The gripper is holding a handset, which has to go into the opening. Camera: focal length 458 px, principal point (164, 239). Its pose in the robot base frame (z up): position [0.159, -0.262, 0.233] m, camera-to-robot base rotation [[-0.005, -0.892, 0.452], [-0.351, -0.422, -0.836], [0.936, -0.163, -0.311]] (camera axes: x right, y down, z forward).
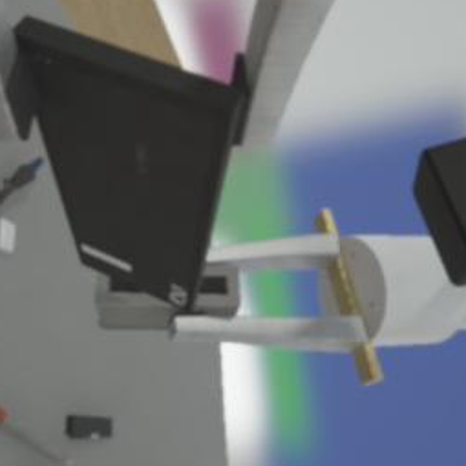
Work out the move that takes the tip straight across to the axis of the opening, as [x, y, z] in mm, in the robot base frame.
[6.2, -6.2, 14.8]
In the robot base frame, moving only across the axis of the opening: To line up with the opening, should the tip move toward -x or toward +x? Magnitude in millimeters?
6.2 mm +x
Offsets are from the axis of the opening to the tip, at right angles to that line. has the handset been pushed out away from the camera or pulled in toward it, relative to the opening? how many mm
pulled in toward the camera, 6.1 mm
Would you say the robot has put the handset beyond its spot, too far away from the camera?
No
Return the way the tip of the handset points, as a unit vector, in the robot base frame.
[-0.04, -0.93, -0.37]
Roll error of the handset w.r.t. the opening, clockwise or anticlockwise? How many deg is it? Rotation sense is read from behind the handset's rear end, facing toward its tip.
25° clockwise
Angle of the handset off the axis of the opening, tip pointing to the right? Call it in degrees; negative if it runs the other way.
0
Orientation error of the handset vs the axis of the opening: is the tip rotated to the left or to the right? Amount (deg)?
0°
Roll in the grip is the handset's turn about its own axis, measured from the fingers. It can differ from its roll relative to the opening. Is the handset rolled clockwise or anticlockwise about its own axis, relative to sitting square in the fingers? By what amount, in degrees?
25° clockwise
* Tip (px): (138, 281)
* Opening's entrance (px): (168, 284)
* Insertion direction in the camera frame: [-0.02, 0.49, 0.87]
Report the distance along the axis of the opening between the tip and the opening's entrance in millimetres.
Hard to tell from this far: about 0 to 21 mm. A closer look would help.
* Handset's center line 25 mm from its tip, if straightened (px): (136, 259)
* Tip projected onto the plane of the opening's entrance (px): (139, 294)
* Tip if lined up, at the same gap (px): (169, 271)
